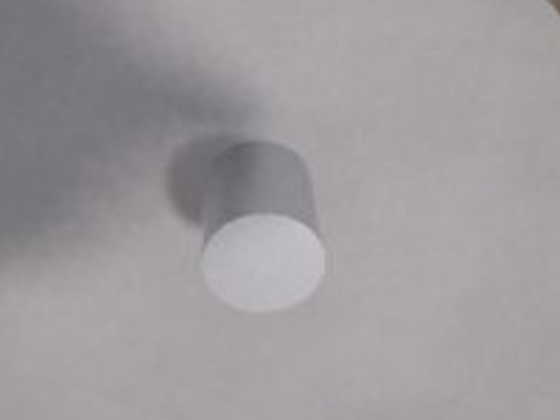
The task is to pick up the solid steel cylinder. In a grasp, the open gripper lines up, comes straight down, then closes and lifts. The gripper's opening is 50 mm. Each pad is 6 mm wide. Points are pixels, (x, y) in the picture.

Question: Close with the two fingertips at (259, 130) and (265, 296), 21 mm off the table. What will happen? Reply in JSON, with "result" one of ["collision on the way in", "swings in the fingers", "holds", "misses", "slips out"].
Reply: {"result": "holds"}
